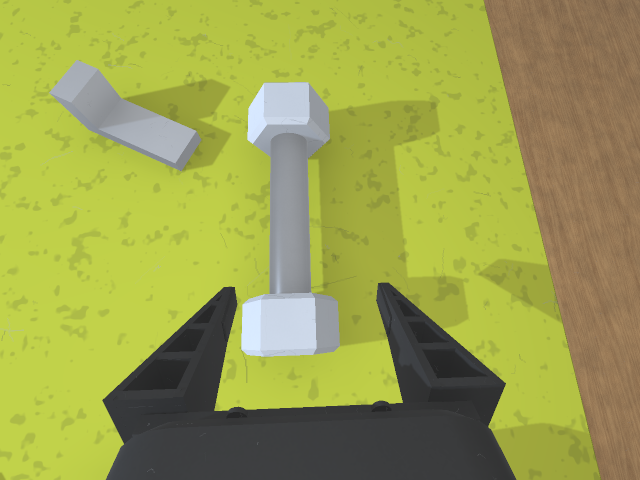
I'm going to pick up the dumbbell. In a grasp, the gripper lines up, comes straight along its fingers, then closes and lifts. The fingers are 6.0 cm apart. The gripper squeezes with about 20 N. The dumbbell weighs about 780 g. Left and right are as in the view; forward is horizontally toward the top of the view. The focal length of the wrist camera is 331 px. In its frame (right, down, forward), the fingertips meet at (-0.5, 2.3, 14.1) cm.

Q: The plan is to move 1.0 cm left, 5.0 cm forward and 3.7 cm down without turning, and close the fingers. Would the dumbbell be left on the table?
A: Yes

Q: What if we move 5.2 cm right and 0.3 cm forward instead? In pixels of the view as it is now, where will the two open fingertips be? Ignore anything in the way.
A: (359, 289) and (495, 285)

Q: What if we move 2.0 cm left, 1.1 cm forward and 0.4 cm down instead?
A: (194, 270) and (330, 266)
